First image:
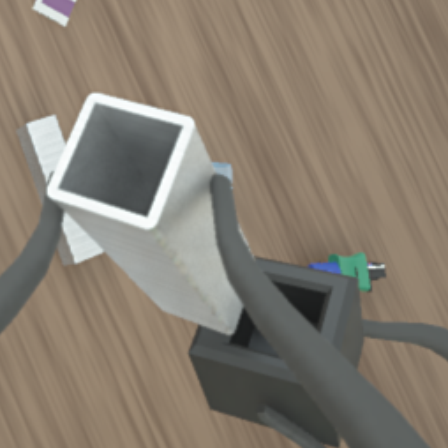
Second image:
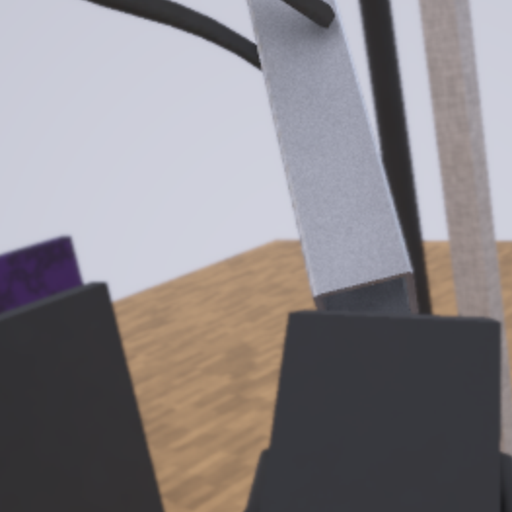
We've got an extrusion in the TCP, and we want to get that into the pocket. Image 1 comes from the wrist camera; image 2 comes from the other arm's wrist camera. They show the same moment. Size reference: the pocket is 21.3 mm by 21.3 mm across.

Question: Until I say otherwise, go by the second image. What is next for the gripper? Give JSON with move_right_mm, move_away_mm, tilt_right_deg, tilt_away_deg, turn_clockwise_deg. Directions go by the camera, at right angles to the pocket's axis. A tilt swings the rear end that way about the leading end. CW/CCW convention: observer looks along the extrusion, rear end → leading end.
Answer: {"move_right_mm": 5.6, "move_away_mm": -14.4, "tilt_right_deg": 17, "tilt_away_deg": 4, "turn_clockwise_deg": -4}

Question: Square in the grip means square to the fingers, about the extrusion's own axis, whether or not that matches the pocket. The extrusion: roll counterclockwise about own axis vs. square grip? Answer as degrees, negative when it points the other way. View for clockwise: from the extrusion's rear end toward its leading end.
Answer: -20
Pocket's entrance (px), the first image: (277, 314)
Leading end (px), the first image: (208, 285)
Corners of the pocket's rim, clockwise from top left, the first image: (250, 273), (326, 289), (307, 360), (228, 340)
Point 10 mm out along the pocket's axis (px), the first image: (273, 295)
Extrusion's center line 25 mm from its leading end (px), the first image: (190, 258)
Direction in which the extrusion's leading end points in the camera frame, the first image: [0.27, 0.45, 0.85]
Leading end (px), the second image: (368, 306)
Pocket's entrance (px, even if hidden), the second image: (393, 359)
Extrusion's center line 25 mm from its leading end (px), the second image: (342, 204)
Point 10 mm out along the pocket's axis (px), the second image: (396, 311)
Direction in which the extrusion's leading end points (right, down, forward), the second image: [0.22, 0.88, -0.41]
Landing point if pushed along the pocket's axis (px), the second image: (359, 393)
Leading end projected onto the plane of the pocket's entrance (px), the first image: (220, 324)

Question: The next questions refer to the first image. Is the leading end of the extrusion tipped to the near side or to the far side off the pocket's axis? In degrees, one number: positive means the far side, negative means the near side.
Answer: 17

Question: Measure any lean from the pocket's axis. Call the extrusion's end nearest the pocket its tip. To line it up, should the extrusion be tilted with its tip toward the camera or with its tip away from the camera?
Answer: Tilt it 17° with its tip toward the camera.
